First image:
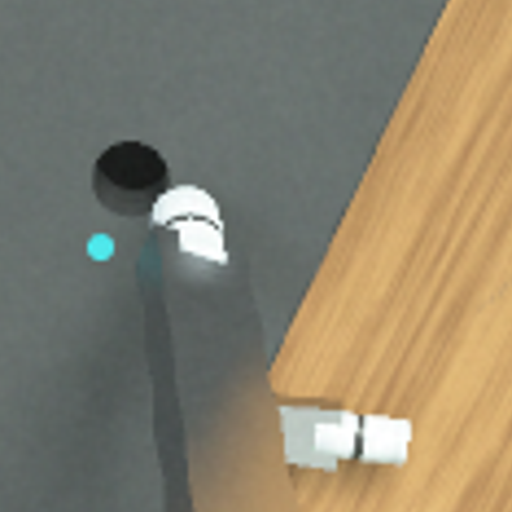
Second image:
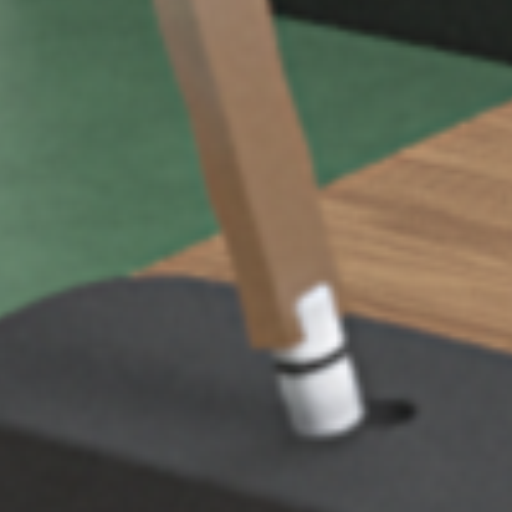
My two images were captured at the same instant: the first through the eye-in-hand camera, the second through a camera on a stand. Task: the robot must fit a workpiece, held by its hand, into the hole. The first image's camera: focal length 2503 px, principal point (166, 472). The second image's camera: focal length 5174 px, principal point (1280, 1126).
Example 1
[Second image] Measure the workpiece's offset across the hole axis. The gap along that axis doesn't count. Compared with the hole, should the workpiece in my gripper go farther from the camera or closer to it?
It should go farther from the camera.
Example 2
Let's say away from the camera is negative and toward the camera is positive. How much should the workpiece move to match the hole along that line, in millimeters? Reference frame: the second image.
-3 mm
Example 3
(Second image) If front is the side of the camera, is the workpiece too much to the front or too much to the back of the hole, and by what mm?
Too much to the front, 3 mm.
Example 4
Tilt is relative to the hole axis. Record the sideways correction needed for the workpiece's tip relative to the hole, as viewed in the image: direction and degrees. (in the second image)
Left, 8°
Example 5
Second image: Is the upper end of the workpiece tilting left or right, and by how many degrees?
Left, 8 degrees
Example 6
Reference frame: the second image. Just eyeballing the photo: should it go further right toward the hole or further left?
It should go further right.
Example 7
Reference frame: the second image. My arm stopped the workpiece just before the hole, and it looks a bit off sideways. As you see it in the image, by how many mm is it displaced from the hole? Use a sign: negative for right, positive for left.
+4 mm
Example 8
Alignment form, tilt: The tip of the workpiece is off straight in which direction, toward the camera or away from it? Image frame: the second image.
The tip is off straight by 2° away from the camera.
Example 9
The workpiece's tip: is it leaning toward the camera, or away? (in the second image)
away
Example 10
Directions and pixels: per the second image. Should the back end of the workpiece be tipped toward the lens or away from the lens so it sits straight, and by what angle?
Away from the lens, 2°
